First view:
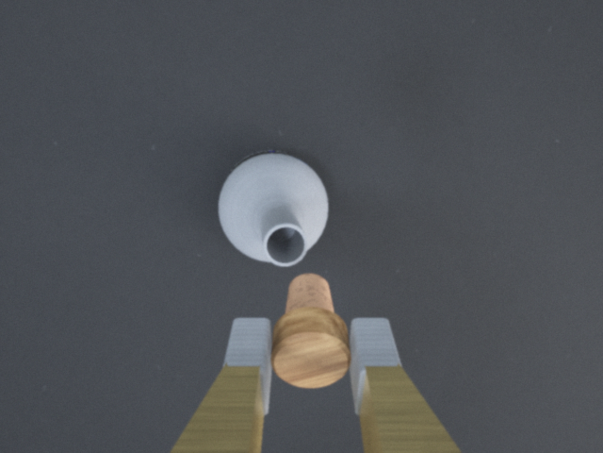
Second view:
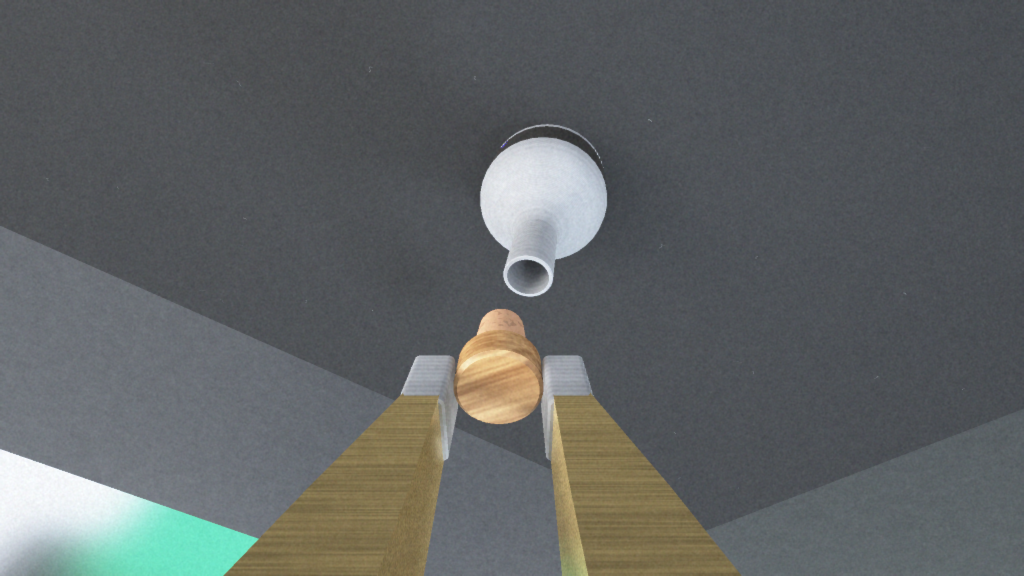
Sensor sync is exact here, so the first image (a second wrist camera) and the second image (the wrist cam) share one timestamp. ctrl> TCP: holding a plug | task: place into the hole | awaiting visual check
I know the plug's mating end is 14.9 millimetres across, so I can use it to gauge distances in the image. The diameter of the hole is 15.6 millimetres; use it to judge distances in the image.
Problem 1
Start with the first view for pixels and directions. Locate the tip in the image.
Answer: (308, 289)
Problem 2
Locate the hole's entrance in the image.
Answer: (285, 245)
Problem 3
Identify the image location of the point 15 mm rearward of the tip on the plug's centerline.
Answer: (309, 323)
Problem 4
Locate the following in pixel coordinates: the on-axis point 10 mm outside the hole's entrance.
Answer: (288, 254)
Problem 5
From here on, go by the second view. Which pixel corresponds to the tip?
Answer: (501, 328)
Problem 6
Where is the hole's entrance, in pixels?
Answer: (527, 277)
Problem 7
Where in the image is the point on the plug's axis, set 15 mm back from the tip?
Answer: (500, 356)
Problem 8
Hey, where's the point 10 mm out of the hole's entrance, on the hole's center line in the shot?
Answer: (524, 294)
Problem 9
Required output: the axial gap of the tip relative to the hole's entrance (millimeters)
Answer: 33
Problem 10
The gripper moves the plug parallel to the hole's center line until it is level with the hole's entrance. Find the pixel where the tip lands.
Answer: (516, 267)
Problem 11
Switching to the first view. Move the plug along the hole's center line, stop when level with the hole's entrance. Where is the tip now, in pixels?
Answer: (295, 254)
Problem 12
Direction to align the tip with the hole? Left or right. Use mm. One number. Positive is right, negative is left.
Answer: -3
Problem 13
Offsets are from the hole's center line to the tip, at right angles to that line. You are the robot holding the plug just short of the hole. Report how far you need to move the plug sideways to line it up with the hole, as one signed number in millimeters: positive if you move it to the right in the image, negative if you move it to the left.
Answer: -3 mm
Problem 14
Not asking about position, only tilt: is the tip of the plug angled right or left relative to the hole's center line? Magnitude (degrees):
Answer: 11.9° right
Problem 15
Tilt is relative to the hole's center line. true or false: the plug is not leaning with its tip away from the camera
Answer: true
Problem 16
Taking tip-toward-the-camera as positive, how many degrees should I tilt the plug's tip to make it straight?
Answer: -11.2 degrees
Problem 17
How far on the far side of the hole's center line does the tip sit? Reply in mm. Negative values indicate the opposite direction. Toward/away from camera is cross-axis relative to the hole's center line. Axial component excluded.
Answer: +5
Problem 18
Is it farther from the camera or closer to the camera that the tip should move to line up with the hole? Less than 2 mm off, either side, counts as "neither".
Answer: closer
